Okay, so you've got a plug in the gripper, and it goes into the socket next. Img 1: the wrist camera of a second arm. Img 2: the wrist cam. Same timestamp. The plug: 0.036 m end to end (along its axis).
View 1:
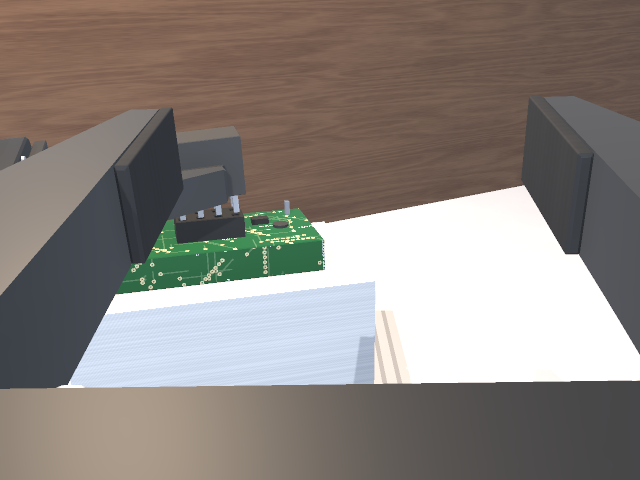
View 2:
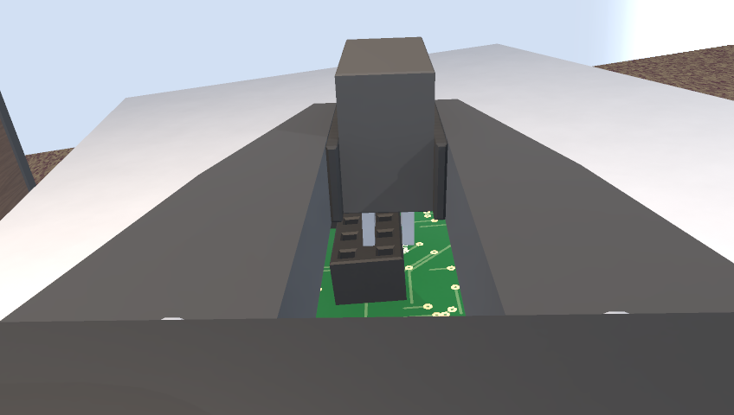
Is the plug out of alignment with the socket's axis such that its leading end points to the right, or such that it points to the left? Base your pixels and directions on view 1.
Right

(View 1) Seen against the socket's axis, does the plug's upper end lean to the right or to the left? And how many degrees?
Left, 3°

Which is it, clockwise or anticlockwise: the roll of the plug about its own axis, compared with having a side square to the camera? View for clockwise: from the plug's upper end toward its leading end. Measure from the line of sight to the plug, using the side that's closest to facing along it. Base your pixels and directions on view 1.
Anticlockwise

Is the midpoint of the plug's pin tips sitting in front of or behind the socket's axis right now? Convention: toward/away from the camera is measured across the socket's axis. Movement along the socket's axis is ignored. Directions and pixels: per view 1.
In front

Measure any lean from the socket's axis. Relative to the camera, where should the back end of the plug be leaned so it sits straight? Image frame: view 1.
Away from the camera

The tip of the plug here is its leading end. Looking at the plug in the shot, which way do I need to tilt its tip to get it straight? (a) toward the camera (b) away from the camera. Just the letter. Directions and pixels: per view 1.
a

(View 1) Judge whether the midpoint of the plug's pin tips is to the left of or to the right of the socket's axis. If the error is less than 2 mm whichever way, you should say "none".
none

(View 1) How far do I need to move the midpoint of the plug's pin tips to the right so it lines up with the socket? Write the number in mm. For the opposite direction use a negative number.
-0.3
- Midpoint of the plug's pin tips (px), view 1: (208, 212)
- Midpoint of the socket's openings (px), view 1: (208, 214)
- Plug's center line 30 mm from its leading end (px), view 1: (201, 148)
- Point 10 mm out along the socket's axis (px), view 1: (206, 193)
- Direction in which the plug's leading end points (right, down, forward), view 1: [0.05, 0.91, 0.42]
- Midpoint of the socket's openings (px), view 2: (367, 226)
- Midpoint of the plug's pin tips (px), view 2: (387, 215)
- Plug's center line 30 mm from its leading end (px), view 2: (385, 83)
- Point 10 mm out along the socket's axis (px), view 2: (363, 186)
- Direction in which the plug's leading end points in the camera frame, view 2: [0.04, 0.89, 0.45]
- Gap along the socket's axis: 2.5 mm
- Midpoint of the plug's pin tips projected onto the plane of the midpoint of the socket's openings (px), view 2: (388, 225)
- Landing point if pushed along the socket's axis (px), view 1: (209, 217)
